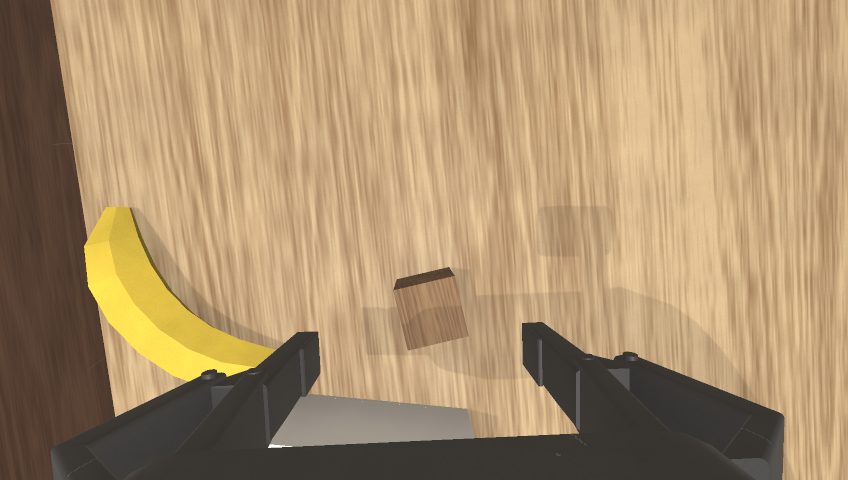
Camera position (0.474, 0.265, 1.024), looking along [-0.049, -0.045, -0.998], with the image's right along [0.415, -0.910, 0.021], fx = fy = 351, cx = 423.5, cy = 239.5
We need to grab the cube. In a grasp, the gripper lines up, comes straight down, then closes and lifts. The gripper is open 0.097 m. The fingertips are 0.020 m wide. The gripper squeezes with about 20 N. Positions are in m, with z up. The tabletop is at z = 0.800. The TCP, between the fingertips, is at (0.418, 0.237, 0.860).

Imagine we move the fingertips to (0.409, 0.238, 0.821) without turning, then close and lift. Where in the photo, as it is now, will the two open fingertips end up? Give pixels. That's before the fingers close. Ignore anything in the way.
(330, 339) and (494, 333)

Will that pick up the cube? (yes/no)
yes
